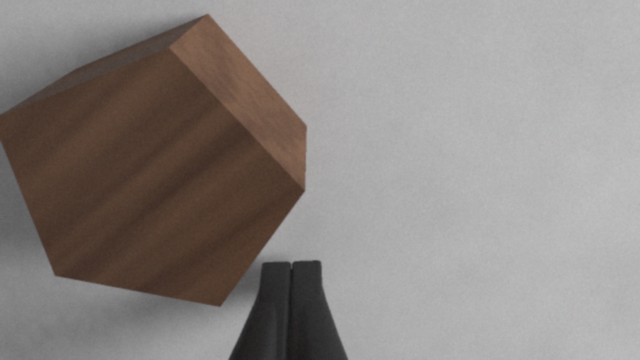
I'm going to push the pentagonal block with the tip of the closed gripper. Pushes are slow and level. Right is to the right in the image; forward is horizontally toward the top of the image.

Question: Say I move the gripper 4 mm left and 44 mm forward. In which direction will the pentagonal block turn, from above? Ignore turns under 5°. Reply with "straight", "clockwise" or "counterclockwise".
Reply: counterclockwise

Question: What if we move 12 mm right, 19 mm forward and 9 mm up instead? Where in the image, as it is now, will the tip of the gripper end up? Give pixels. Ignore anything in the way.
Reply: [332, 244]
